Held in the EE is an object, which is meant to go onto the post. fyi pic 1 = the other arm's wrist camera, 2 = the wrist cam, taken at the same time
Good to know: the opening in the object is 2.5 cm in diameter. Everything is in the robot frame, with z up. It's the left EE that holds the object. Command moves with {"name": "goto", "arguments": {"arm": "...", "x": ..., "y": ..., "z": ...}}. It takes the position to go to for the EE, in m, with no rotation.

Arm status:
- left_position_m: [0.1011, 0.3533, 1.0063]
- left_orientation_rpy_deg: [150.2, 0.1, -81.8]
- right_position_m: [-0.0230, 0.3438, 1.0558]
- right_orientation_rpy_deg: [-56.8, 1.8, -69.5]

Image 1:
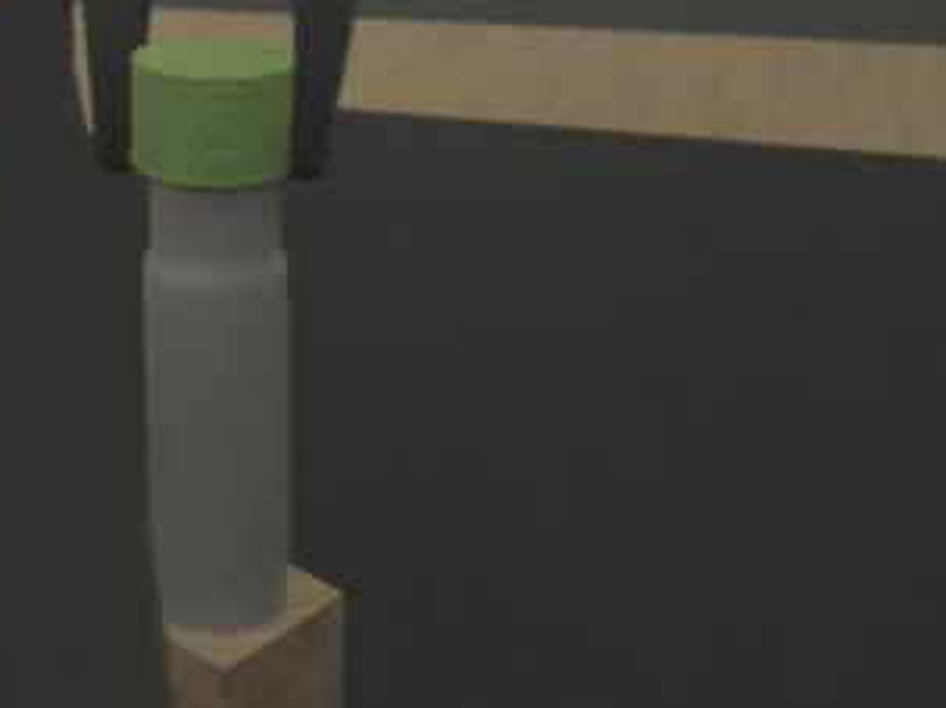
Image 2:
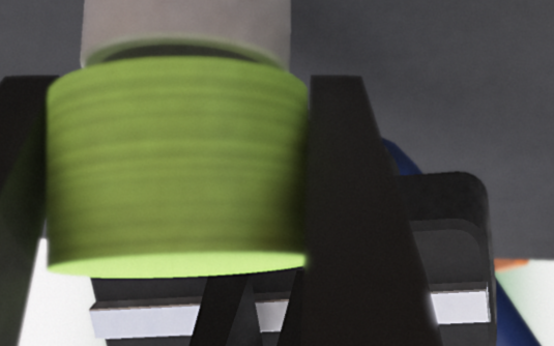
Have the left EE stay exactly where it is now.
{"name": "goto", "arguments": {"arm": "left", "x": 0.1011, "y": 0.3533, "z": 1.0063}}
